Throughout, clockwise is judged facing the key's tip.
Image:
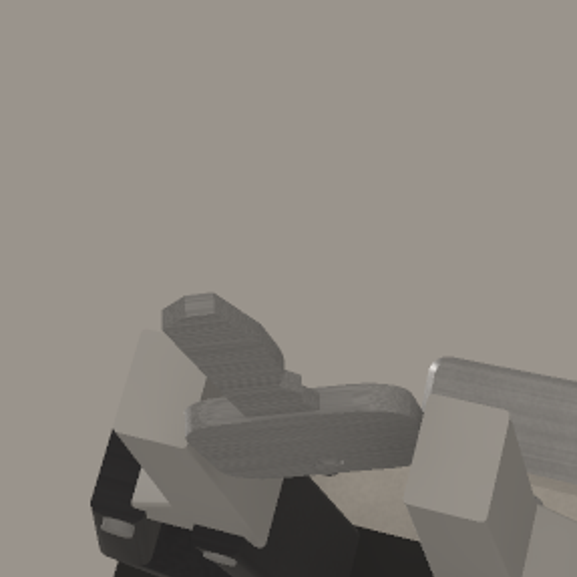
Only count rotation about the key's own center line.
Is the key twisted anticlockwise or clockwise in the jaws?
anticlockwise
